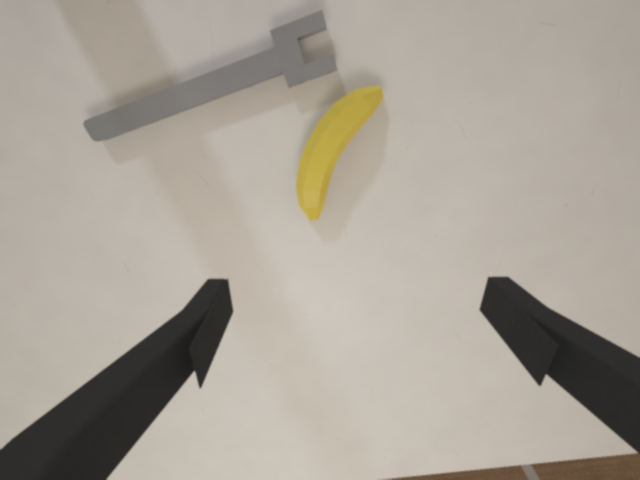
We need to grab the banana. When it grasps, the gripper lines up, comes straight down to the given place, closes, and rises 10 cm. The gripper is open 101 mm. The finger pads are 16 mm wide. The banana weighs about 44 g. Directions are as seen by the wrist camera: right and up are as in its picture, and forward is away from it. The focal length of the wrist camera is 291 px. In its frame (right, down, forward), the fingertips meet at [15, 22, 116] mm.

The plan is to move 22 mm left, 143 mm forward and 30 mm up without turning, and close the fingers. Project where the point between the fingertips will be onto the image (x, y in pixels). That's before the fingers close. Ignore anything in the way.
[311, 230]

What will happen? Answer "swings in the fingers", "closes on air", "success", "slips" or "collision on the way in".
closes on air
